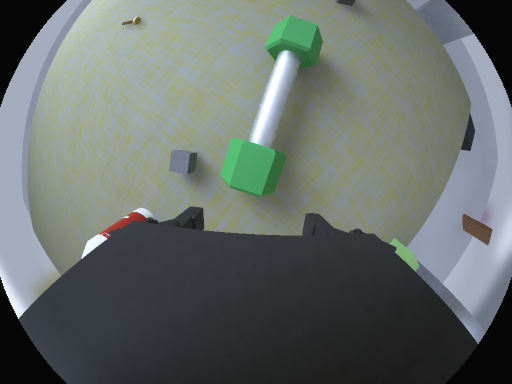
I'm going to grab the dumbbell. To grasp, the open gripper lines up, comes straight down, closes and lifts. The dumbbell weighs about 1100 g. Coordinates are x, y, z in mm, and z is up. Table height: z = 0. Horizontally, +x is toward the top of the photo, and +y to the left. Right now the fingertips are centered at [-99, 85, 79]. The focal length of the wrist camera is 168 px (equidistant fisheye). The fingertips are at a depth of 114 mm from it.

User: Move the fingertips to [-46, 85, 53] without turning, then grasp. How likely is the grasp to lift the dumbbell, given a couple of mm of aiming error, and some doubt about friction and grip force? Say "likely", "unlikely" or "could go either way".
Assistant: unlikely
